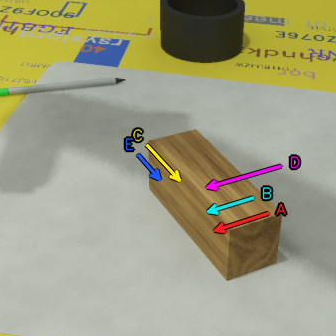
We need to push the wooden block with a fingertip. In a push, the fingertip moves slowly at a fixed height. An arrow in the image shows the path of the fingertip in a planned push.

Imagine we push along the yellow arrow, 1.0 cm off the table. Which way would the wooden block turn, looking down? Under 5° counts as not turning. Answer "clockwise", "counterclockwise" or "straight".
straight
